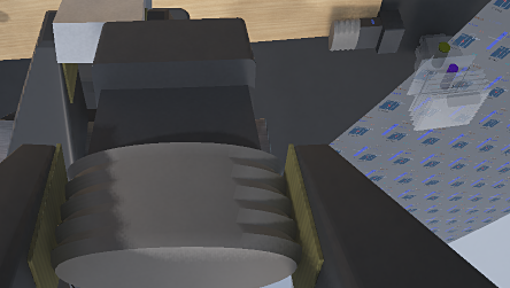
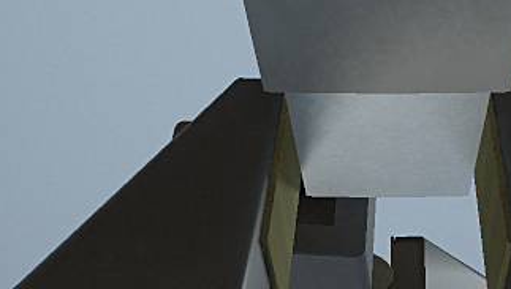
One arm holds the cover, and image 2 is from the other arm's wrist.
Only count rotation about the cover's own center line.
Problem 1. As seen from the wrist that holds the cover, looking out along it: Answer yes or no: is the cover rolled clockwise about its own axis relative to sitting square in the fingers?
no

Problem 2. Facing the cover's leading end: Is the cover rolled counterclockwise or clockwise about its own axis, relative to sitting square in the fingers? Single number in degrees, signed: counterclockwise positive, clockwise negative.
-2

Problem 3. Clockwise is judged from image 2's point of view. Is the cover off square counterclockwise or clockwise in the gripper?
clockwise

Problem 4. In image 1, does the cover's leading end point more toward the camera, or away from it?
away
